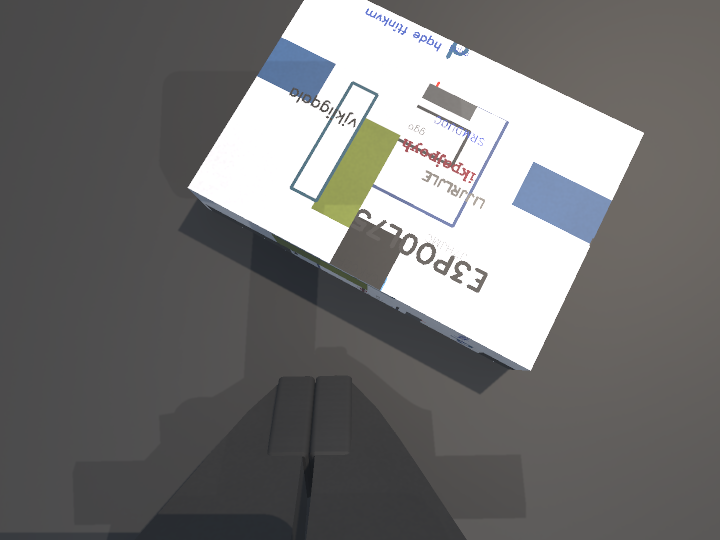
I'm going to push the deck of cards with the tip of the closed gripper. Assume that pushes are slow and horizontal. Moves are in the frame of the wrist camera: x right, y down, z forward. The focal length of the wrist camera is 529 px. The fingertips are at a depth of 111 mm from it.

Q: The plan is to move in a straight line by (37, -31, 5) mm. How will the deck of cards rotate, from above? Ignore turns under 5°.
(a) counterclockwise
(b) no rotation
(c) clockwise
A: a

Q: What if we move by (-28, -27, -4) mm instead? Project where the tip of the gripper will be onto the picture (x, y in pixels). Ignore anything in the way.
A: (177, 268)

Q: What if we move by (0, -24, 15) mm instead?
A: (322, 283)
